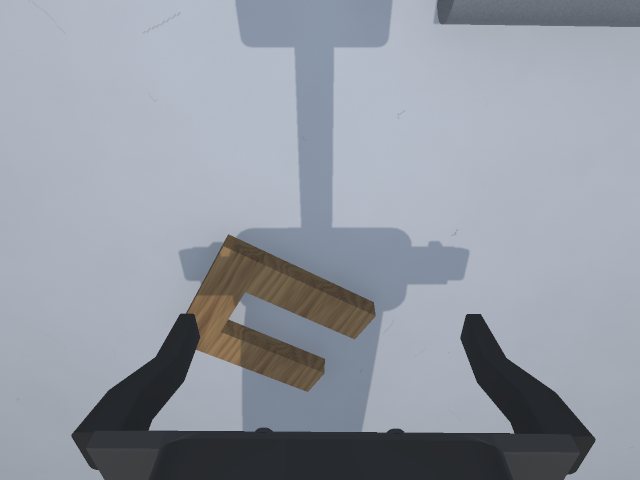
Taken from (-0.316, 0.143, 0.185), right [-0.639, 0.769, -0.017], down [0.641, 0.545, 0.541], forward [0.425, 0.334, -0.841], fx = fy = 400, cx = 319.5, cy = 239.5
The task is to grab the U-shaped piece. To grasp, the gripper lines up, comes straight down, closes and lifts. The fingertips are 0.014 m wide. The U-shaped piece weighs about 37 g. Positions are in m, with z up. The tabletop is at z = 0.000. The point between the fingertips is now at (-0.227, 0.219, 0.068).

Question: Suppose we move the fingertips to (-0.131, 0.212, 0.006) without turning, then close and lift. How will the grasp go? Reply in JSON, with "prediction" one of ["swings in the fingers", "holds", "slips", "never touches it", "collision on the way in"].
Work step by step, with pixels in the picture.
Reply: Open fingertips: (137, 335) and (306, 335)
Their height above the table: 0.006 m
Way in: clear.
The fingers overlap it by 0.006 m from their tips.
Width at the pads: 0.056 m
Once gripped, the pads press on it about 20° from head-on.
Weight: about 37 g
Center of mass: (263, 318), 0.034 m horizontally from the middle of where it's gripped
The pads can hold that.
Answer: {"prediction": "holds"}

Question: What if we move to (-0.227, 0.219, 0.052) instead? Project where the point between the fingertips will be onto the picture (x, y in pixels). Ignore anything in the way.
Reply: (329, 300)

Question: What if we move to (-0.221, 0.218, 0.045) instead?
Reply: (319, 298)
